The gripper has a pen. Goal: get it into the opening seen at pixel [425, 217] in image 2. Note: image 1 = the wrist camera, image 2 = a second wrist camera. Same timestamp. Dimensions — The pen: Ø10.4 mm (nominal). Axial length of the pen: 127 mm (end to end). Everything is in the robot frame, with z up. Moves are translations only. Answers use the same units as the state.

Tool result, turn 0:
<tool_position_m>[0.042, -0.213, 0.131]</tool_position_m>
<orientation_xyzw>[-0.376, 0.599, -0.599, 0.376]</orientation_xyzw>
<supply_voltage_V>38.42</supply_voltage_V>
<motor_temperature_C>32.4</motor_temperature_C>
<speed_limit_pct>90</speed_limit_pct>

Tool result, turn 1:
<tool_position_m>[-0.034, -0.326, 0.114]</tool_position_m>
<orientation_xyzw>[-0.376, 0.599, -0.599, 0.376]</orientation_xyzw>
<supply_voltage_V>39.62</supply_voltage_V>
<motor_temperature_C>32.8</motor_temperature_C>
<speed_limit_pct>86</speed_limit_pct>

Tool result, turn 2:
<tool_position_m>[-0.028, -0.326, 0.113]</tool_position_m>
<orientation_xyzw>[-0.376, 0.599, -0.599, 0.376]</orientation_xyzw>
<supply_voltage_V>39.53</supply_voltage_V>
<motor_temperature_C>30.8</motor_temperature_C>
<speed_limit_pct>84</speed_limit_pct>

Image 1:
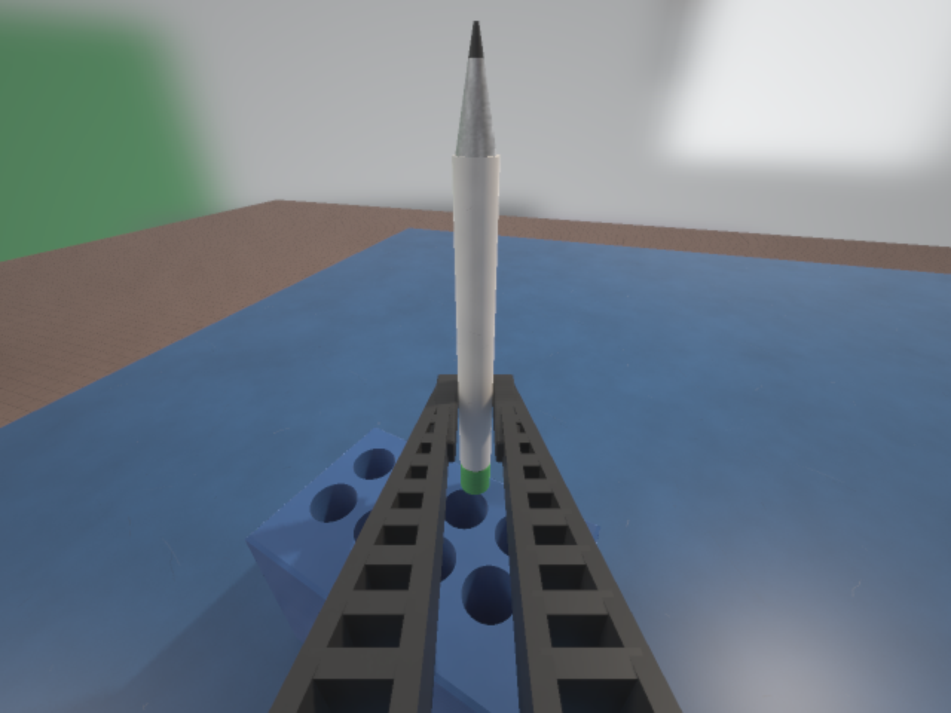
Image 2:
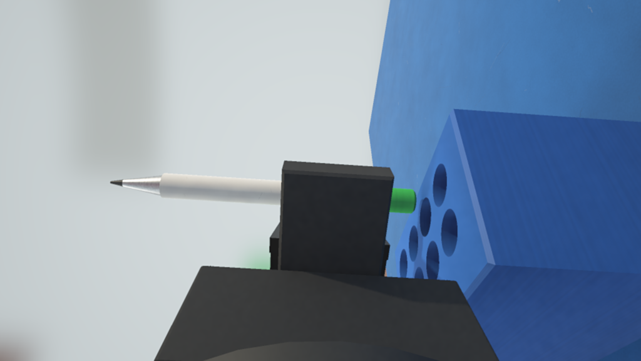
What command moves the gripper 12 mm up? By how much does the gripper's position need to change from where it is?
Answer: [0.000, 0.000, 0.012]
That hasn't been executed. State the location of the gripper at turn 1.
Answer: [-0.034, -0.326, 0.114]
